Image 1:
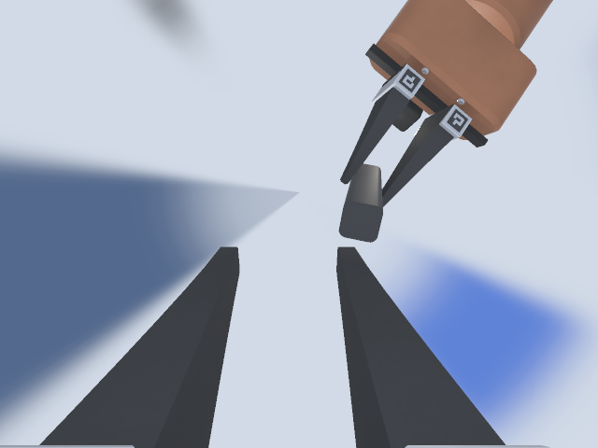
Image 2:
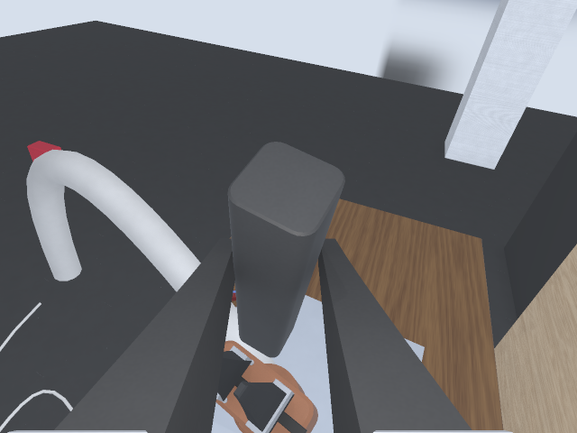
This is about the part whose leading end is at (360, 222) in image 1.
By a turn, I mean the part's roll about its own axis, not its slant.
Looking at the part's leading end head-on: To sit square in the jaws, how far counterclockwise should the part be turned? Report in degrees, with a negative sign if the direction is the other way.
-28

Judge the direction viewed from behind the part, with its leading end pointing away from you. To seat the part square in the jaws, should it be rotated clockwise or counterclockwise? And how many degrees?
28 degrees counterclockwise
